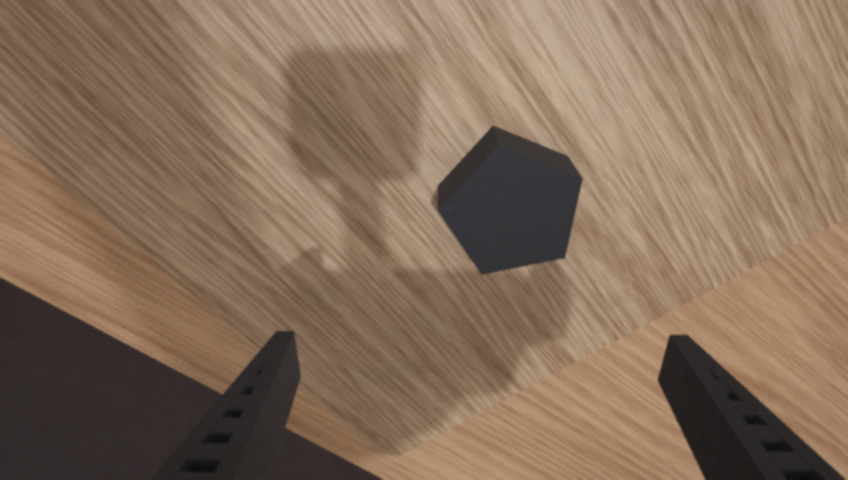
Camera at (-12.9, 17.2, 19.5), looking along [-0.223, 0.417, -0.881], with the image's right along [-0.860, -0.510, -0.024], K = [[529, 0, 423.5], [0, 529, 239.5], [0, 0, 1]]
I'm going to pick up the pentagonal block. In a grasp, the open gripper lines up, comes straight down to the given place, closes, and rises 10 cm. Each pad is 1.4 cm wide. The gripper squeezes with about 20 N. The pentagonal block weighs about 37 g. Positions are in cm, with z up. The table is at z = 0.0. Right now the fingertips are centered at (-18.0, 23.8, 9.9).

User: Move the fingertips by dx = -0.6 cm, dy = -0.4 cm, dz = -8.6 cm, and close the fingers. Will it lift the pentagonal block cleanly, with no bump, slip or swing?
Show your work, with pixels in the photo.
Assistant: Open fingertips: (370, 202) and (597, 203)
Their height above the table: 1.4 cm
Way in: clear.
The fingers overlap it by 1.0 cm from their tips.
Width at the pads: 4.8 cm
Once gripped, the pads press on it head-on.
Weight: about 37 g
Center of mass: (509, 202), 0.2 cm horizontally from the middle of where it's gripped
The pads can hold that.
Answer: Yes
